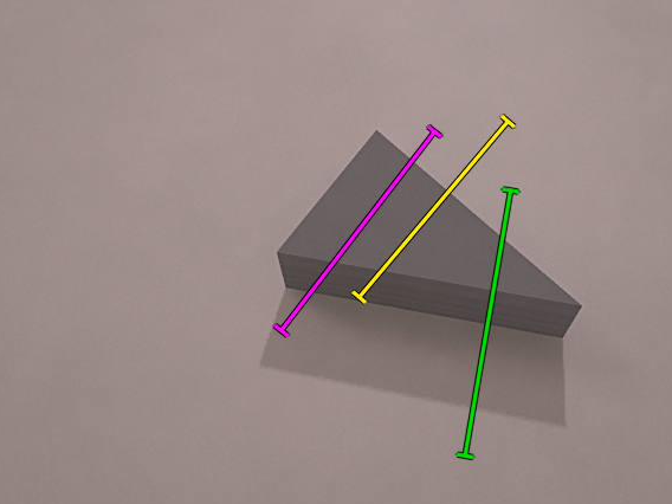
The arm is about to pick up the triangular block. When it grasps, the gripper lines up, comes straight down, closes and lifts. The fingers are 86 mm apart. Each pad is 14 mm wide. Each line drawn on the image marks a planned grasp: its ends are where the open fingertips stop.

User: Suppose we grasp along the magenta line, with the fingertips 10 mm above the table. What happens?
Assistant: It's held firmly, and lifts cleanly.
